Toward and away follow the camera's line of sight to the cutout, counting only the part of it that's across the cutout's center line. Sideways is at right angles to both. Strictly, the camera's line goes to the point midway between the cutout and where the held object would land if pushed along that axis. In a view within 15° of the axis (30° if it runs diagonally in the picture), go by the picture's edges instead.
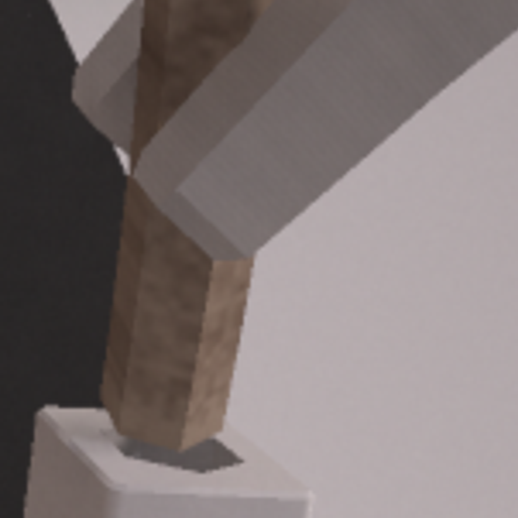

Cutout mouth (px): (172, 446)
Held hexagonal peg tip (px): (161, 413)
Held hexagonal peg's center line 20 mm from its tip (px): (196, 177)
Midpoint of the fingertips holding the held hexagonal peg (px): (139, 173)
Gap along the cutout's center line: 1.5 mm
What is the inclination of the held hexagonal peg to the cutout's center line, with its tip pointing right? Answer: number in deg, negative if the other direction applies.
-1.3
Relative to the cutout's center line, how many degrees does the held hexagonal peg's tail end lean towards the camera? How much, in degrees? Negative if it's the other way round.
17.7
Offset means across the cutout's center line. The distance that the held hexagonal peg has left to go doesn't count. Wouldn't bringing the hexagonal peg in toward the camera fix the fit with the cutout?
Yes
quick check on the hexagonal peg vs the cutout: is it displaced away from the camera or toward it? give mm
away from the camera, 3.1 mm
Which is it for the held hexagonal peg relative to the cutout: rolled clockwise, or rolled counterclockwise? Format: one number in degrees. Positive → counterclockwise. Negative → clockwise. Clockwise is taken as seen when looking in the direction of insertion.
-2.4
